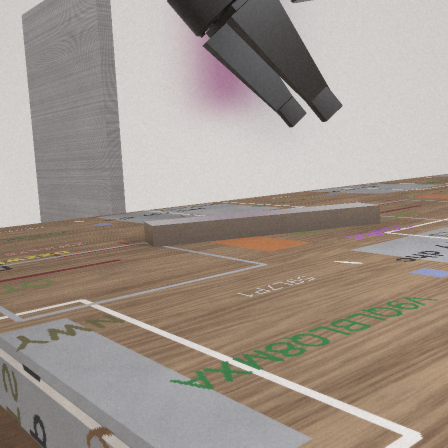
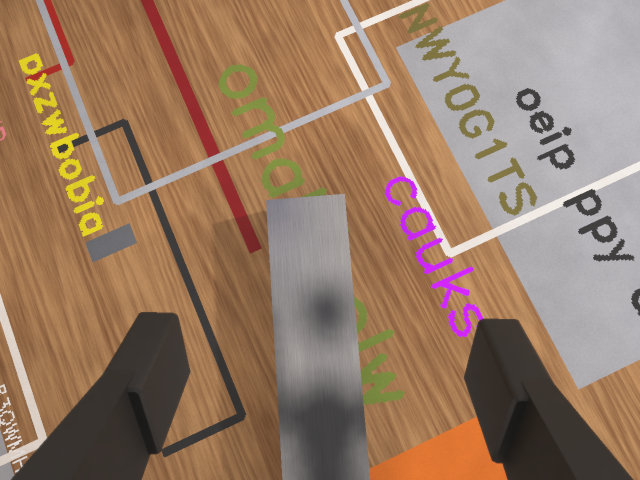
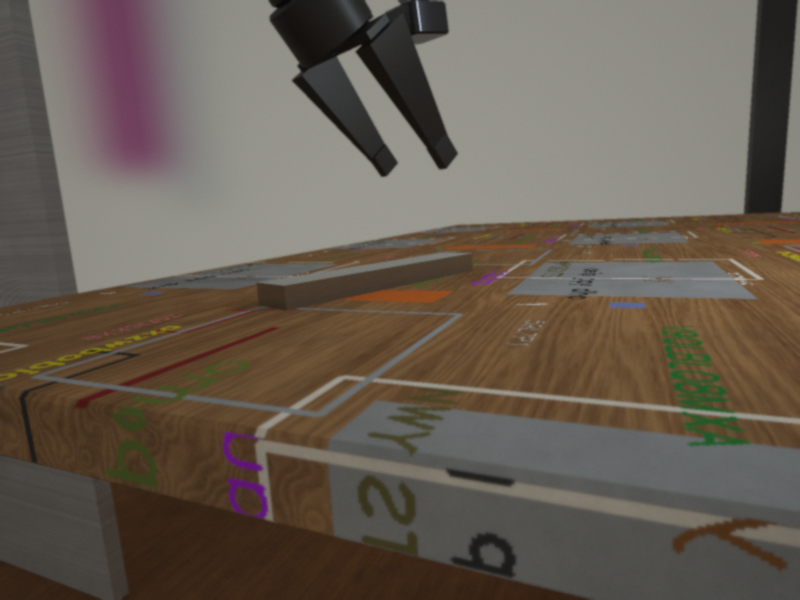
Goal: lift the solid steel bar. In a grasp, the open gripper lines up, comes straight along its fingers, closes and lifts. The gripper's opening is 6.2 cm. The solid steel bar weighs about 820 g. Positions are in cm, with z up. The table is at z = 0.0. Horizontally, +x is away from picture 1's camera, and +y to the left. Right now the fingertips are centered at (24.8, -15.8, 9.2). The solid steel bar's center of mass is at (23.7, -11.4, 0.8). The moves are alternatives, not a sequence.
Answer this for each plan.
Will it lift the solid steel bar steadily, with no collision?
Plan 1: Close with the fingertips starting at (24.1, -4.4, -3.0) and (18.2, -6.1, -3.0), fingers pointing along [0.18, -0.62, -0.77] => No.
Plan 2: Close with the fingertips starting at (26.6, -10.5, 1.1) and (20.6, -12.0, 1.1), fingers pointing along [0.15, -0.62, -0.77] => Yes.
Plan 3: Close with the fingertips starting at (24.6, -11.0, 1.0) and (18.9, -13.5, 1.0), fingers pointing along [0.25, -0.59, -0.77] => No.
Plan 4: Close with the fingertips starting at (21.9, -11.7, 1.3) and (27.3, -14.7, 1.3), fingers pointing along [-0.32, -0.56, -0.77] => No.
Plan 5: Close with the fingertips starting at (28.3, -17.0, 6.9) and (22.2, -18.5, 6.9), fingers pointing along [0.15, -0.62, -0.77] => No.
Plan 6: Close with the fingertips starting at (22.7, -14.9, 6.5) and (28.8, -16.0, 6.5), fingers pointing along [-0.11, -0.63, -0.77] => No.
